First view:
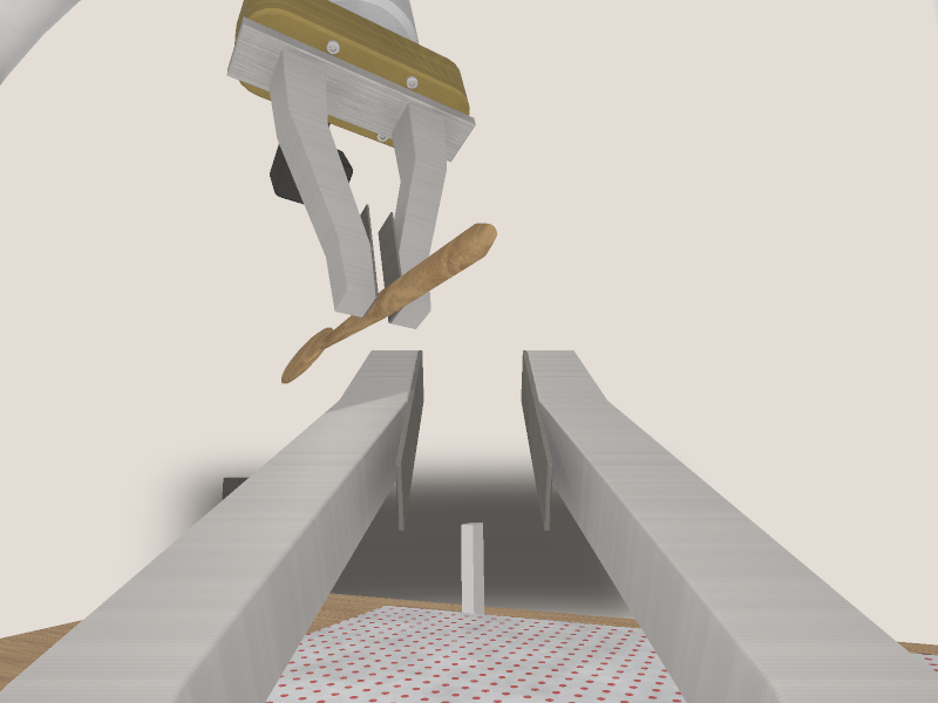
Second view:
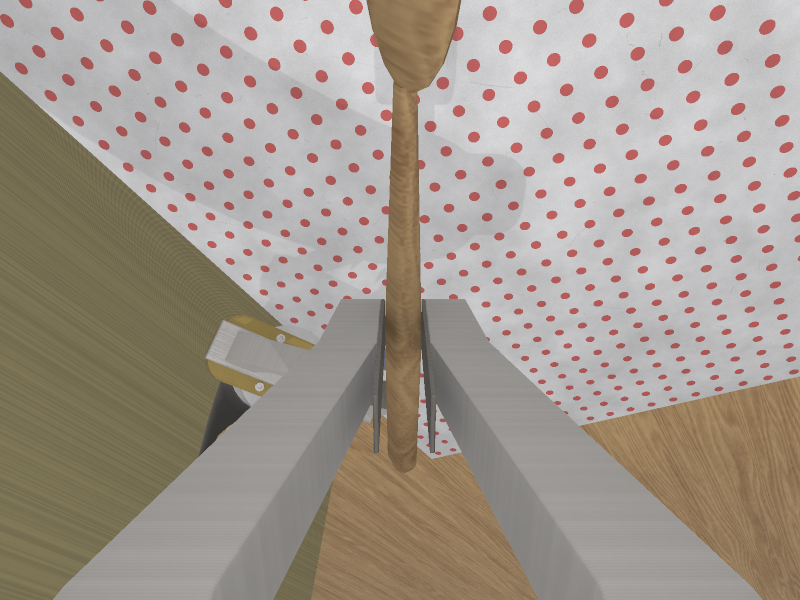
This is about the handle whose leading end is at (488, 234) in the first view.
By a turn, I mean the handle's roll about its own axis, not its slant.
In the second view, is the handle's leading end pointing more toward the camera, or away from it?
away
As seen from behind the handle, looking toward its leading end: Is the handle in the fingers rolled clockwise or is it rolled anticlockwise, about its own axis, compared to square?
anticlockwise
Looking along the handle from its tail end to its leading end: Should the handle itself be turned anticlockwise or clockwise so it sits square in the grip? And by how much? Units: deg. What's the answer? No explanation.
clockwise, 29°
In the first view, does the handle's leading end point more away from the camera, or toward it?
toward
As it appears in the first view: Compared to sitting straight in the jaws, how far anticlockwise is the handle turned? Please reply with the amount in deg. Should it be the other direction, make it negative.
-29
